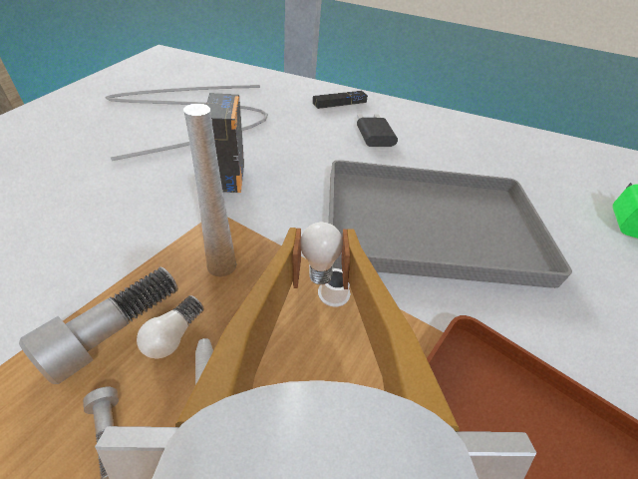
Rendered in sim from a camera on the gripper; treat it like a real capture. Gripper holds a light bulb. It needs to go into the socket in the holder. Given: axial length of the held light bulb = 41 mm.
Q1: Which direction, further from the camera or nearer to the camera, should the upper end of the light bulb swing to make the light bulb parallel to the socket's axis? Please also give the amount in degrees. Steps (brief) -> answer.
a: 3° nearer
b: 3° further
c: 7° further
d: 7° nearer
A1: If it were straight, the light bulb would be seen about 40° from end-on
It's seen about 37° from end-on
Its upper end leans 40 - 37 = 3° nearer to the camera, so its lower end points further from the camera
Final answer: b
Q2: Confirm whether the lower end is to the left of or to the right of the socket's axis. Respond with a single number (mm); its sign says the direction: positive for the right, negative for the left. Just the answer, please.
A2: -10.4
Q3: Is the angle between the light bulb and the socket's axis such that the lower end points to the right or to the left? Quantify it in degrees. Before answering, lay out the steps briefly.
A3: Lower end at (320, 276)
30 mm back along its center line: (321, 242)
If it were straight, that would be at (325, 241)
The difference has a component of 4.0 px to the left
At about 1.83 px/mm, that's 4.0 / 1.83 = 2.2 mm
Its upper end leans asin(2.2 / 30) = 4° that way, so its lower end points to the right
Final answer: Right, 4°
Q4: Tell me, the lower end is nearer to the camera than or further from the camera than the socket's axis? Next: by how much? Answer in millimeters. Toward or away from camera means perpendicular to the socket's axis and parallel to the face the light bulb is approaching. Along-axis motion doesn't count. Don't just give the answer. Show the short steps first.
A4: Lower end at (320, 276), socket at (336, 279)
Gap along the axis ≈ 23.3 mm
Pushed straight in, it lands at (317, 298)
Its miss has a component of 22.6 px nearer to the camera
Scale that way ≈ 1.19 px/mm
Offset = 22.6 / 1.19 = 19.0 mm
Final answer: Nearer, 19.0 mm
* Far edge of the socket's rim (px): (337, 271)
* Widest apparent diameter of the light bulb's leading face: 22 px
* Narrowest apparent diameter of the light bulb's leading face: 18 px
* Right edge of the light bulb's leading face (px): (331, 277)
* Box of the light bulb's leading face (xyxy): [309, 267, 331, 285]
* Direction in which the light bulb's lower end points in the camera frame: [-0.02, 0.68, 0.73]
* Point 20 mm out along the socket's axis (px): (340, 259)
